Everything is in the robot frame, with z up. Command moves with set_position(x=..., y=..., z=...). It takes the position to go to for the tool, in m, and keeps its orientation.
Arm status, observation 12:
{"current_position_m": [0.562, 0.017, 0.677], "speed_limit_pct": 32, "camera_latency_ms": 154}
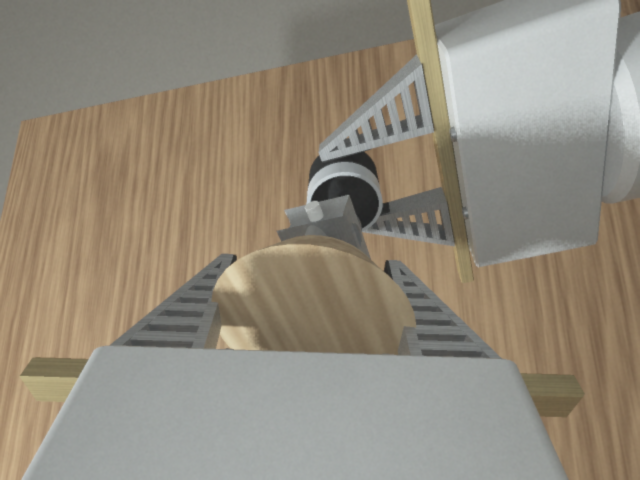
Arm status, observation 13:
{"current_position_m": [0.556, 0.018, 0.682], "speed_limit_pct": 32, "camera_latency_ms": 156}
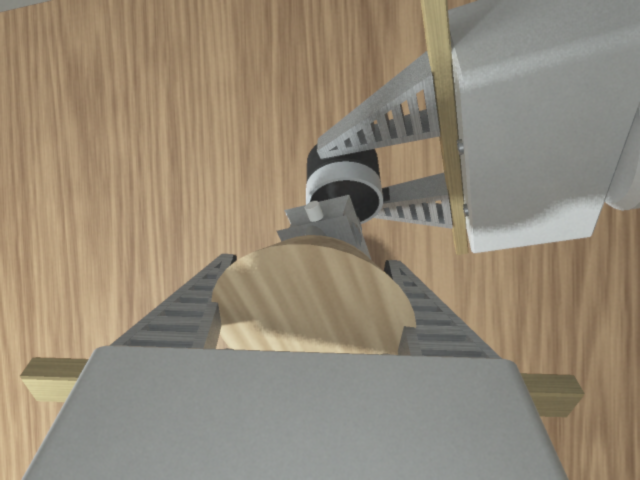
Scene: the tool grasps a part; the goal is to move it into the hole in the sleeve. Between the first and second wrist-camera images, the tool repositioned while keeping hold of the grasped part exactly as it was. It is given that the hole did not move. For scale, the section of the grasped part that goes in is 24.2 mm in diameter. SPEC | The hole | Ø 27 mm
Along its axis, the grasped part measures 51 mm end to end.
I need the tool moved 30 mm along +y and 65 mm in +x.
set_position(x=0.621, y=0.048, z=0.682)
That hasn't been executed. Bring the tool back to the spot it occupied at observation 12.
set_position(x=0.562, y=0.017, z=0.677)
